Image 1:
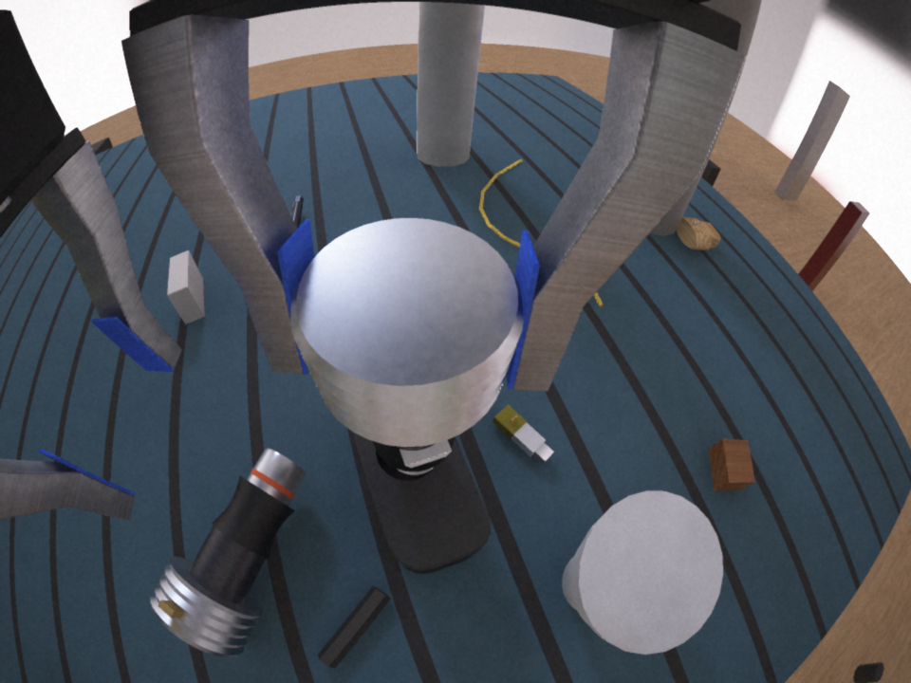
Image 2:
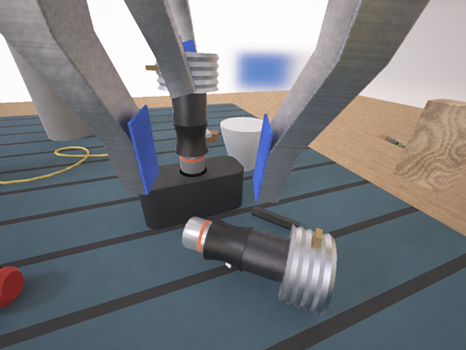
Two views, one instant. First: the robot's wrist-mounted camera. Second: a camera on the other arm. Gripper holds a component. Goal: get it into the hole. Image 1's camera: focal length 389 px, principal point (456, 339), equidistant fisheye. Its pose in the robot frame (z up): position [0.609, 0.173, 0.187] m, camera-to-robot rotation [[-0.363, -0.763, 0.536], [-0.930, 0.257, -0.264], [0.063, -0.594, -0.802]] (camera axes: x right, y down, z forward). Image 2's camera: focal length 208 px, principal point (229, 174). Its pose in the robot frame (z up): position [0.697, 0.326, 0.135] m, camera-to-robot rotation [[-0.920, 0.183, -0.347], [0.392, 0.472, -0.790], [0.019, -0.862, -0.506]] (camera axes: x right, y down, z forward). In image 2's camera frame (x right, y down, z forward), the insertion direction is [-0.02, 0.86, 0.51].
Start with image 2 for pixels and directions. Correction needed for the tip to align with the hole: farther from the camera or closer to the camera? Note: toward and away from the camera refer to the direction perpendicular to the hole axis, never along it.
Closer
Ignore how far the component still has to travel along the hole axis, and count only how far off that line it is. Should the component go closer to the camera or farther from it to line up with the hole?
Closer
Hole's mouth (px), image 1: (407, 450)
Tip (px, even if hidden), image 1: (414, 448)
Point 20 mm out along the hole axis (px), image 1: (404, 430)
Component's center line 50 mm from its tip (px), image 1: (410, 389)
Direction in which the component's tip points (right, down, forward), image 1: [-0.08, 0.57, 0.81]
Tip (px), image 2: (193, 168)
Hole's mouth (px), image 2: (193, 170)
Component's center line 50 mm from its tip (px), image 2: (190, 112)
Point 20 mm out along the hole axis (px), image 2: (191, 149)
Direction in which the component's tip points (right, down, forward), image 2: [-0.04, 0.87, 0.49]
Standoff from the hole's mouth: 0.4 mm
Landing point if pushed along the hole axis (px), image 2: (193, 168)
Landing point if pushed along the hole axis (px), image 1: (414, 449)
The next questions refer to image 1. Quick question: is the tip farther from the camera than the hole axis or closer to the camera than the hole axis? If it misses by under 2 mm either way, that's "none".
none
